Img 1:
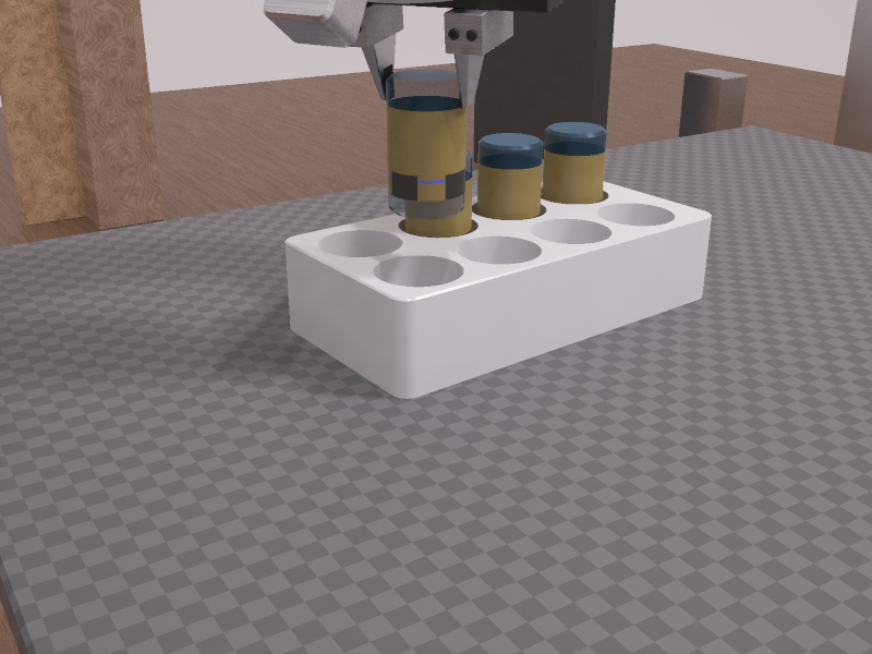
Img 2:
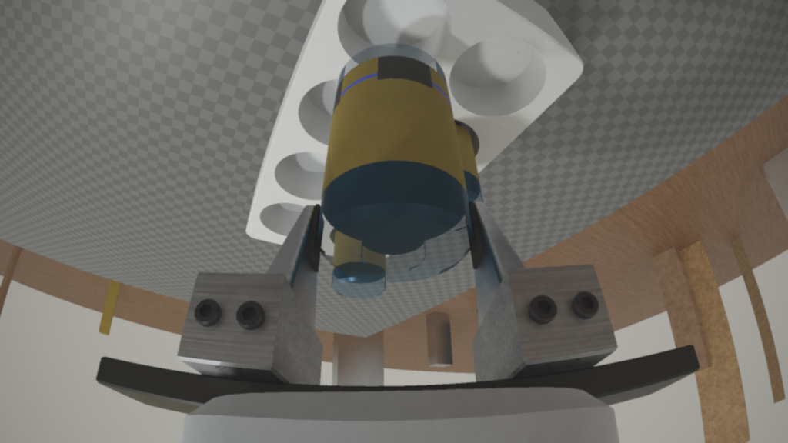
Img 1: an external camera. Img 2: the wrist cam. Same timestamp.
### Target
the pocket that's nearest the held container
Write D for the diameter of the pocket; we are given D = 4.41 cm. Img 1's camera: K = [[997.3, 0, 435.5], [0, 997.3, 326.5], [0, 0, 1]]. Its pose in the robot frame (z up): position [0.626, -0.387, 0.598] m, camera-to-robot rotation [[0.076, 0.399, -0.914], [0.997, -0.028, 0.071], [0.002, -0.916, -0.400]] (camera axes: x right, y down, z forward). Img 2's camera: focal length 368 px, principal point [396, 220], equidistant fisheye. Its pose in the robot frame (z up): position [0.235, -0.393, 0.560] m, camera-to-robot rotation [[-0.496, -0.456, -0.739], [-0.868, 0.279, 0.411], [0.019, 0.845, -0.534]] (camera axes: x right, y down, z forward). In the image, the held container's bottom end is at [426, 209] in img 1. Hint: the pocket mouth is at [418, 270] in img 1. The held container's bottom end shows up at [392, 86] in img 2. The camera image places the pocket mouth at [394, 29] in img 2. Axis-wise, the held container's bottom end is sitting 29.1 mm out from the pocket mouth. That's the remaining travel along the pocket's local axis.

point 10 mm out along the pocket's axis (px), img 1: [418, 250]
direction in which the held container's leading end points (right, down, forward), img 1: [0.00, 0.91, 0.40]
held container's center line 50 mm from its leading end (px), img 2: [394, 208]
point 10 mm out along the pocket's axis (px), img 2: [395, 41]
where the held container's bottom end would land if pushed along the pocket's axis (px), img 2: [391, 43]
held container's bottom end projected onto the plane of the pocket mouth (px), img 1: [426, 266]
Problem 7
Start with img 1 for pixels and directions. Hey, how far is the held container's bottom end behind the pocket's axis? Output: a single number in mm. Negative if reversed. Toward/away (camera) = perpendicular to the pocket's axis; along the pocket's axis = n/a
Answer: +5.3
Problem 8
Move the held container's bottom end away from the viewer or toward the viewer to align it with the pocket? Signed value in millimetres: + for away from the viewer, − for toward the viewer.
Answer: -5.3
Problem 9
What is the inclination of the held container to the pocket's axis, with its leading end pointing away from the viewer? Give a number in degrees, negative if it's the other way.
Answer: 0
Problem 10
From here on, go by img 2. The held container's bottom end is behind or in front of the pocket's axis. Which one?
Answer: behind
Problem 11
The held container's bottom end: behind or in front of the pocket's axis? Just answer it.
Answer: behind
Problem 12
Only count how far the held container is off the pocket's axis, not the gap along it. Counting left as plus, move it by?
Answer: -1.4 mm
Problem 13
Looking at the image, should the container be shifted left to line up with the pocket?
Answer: No
